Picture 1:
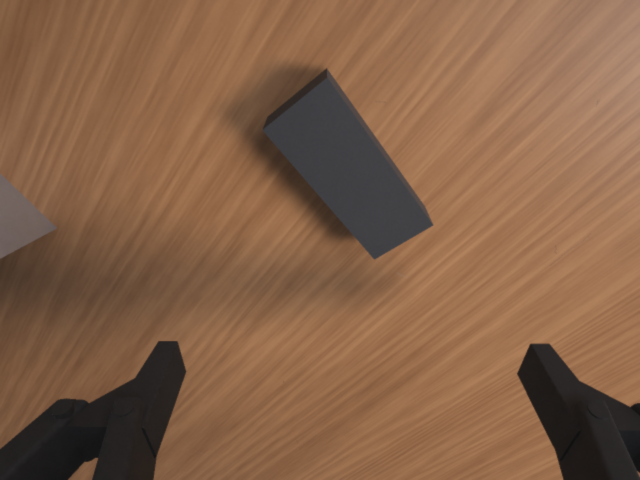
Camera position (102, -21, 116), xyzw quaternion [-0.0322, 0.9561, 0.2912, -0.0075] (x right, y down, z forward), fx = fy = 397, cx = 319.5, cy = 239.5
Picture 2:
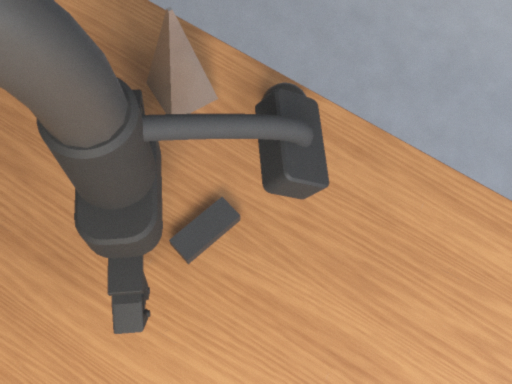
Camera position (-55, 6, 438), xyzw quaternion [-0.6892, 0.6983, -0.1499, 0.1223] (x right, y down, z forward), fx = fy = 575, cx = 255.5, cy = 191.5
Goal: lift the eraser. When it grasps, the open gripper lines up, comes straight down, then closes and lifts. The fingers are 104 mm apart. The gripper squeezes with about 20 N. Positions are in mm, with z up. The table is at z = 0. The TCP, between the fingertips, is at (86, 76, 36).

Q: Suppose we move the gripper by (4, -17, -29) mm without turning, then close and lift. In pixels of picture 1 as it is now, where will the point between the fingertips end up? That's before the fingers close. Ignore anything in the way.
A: (341, 255)

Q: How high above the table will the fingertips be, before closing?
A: 7 mm

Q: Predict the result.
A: It slips out as the fingers close.
